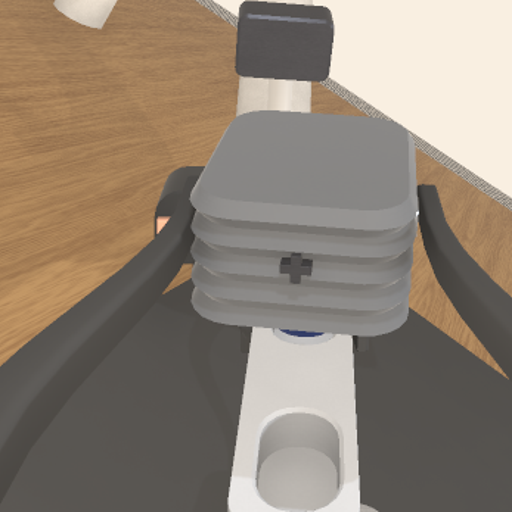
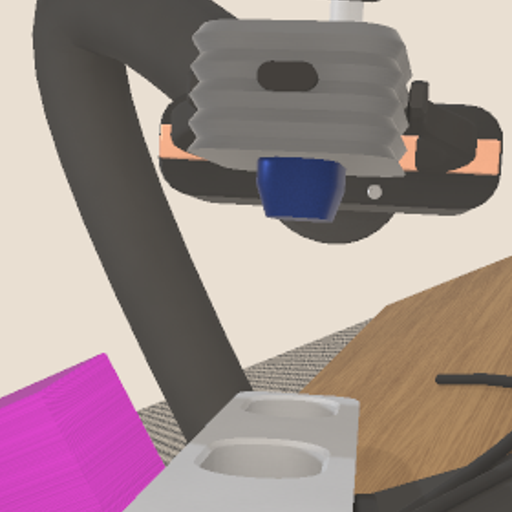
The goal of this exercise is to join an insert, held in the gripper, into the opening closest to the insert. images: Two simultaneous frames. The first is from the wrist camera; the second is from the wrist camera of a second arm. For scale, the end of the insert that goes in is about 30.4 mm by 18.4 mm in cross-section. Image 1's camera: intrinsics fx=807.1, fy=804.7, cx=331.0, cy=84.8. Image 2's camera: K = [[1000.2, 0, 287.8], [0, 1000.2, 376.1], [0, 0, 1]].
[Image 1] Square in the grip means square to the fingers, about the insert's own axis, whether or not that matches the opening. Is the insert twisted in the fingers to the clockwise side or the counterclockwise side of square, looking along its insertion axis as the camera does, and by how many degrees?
the clockwise side, 5 degrees
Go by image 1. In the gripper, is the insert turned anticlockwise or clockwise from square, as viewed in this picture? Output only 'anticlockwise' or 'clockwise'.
clockwise
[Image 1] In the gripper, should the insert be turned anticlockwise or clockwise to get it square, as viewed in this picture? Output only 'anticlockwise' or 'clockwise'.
anticlockwise
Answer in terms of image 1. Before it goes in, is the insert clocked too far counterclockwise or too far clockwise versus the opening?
clockwise
